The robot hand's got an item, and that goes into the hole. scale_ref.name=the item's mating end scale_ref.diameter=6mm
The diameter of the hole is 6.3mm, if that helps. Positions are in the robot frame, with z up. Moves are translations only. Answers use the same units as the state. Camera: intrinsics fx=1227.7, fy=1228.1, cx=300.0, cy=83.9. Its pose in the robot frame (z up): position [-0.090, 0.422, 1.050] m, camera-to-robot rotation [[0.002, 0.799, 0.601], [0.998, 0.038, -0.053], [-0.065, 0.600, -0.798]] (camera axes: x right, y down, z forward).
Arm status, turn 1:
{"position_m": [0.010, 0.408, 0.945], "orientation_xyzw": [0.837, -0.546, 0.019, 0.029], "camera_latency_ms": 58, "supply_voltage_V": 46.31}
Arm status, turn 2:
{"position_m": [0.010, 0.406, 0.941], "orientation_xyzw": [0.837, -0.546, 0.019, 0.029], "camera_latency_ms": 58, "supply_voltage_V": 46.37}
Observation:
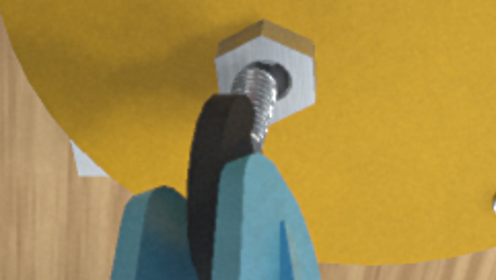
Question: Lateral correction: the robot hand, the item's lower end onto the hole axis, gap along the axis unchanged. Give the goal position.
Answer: [0.010, 0.407, 0.941]
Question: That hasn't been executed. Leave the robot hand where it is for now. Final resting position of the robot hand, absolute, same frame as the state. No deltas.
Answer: [0.010, 0.406, 0.941]
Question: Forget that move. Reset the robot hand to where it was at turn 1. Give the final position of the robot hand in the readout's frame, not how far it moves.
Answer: [0.010, 0.408, 0.945]
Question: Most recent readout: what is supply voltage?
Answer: 46.37 V
